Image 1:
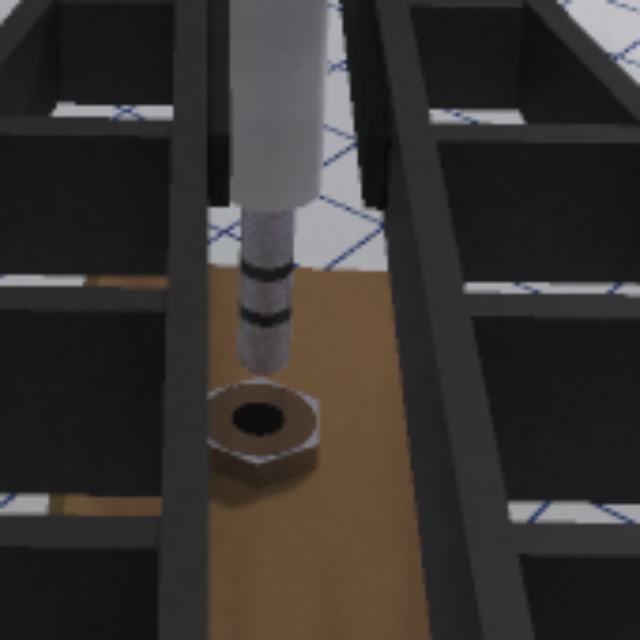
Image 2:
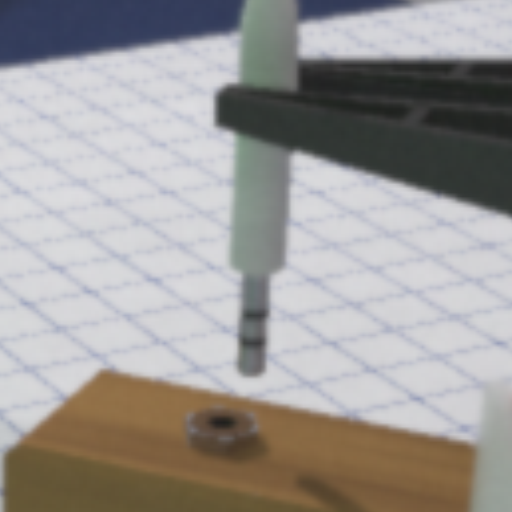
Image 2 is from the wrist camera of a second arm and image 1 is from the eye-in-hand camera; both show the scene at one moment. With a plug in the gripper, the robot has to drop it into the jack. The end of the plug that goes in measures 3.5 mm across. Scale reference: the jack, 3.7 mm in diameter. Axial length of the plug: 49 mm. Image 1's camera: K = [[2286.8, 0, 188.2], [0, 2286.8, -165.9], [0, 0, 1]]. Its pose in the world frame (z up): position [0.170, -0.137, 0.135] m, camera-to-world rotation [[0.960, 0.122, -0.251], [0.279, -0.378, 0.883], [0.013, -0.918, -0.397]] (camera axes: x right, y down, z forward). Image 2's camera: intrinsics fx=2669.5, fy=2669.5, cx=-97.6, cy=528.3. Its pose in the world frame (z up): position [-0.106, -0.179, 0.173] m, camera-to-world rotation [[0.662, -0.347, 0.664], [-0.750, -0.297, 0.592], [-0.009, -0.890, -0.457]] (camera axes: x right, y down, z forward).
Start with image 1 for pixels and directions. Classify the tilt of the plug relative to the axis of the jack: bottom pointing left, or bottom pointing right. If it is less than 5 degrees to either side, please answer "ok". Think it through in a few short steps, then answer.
Bottom at (263,363)
20 mm back along its center line: (271,101)
If it were straight, that would be at (271,101)
The difference has a component of 0.0 px right
At about 15.87 px/mm, that's 0.0 / 15.87 = 0.0 mm
Its top leans asin(0.0 / 20) = 0° that way
Answer: ok
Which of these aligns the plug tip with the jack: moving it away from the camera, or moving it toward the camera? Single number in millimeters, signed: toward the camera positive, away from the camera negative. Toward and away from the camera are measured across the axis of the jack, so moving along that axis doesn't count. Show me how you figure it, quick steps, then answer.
Image 1: bottom at (263,363), jack at (258,419)
Image 2: bottom at (250,373), jack at (222,422)
Let g be the gap along the axis, d the offset away from image 1's camera, and s the offset to the right in image 1
s ≈ 0.2 mm
In image 1 it looks 3.6 mm out along the axis: 0.79 g + 0.61 d = 3.6
In image 2 it looks 3.1 mm across the axis (right is positive): -0.94 d + 0.35 s = 3.1
Solving: g = 7.0 mm, d = -3.2 mm
Answer: -3.2
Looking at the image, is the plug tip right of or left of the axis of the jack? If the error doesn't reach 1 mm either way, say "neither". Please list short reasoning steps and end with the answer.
Bottom at (263,363), jack at (258,419)
Gap along the axis ≈ 7.1 mm
Pushed straight in, it lands at (260,449)
Its miss has a component of 3.4 px right
Scale that way ≈ 14.63 px/mm
Offset = 3.4 / 14.63 = 0.2 mm
Answer: neither
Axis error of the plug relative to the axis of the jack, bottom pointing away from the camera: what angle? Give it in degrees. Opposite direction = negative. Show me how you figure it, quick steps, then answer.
If it were straight, the plug would be seen about 54° from end-on
It's seen about 54° from end-on
Its top leans 54 - 54 = 0°
Answer: 0
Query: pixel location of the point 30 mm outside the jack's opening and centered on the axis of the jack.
(270,35)
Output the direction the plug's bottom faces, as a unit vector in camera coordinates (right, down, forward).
[-0.01, 0.92, 0.40]
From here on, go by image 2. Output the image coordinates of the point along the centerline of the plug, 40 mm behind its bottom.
(268,50)
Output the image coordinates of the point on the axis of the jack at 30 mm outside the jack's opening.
(233,189)
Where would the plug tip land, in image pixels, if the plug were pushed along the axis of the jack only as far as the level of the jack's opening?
(247,427)
